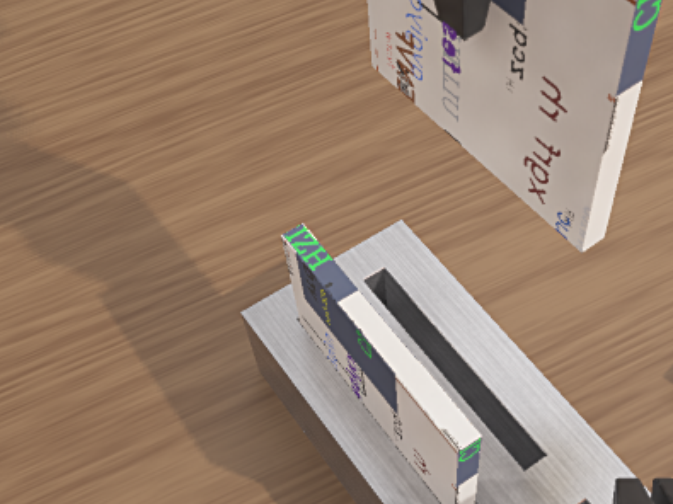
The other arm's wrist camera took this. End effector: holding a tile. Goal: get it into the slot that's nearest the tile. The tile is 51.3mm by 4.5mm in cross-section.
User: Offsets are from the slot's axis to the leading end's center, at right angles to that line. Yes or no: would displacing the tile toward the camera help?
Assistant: Yes
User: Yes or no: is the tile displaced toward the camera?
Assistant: No
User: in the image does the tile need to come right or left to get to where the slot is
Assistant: left
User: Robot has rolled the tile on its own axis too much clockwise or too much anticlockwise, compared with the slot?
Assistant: anticlockwise
